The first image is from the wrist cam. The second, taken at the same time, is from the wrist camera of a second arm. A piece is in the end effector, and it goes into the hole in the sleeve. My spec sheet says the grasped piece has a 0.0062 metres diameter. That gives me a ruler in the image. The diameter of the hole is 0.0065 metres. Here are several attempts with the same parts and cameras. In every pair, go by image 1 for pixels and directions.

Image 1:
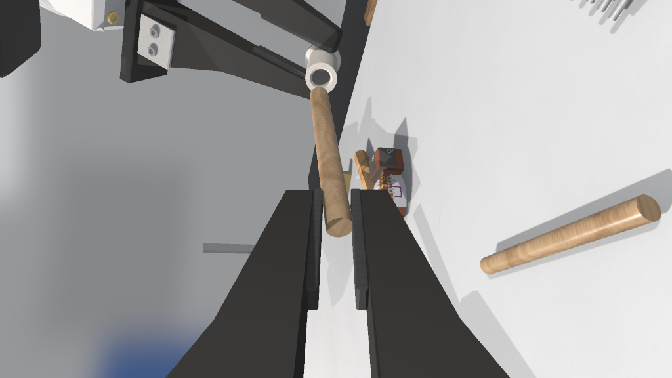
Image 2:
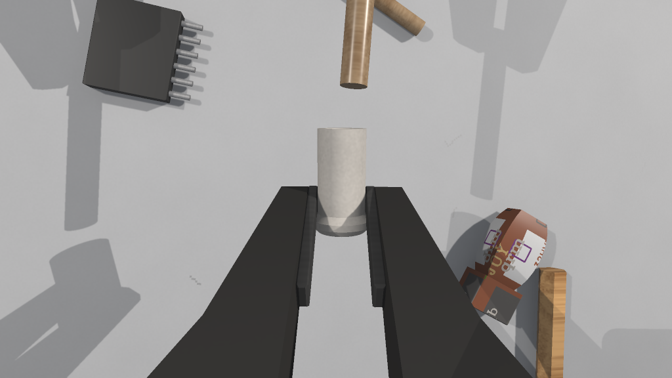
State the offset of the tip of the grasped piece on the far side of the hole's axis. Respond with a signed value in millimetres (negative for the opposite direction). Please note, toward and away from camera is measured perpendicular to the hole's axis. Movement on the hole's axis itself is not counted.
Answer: 2.6
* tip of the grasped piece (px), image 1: [319, 95]
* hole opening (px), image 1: [321, 78]
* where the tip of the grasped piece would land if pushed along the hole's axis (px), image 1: [319, 85]
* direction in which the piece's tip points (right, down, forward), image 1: [-0.11, -0.65, 0.75]

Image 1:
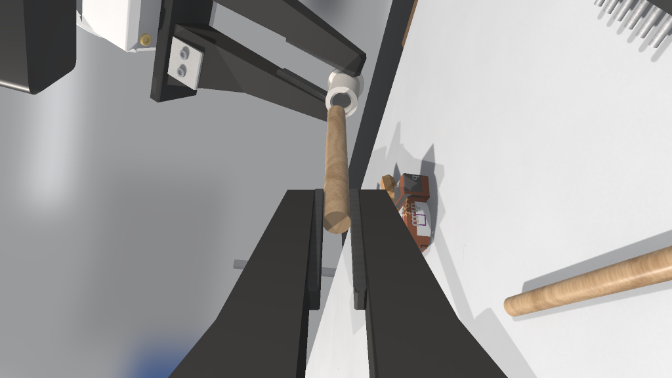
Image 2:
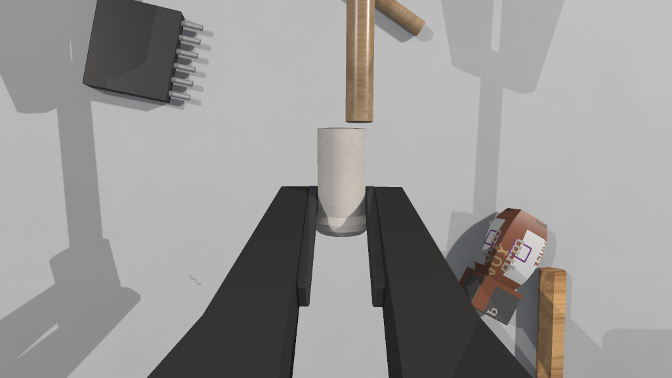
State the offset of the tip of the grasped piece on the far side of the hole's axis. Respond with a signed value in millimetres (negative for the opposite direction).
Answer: 3.8
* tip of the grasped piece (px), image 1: [336, 113]
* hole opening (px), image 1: [341, 102]
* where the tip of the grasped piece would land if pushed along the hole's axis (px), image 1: [336, 112]
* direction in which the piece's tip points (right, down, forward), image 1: [0.00, -0.55, 0.84]
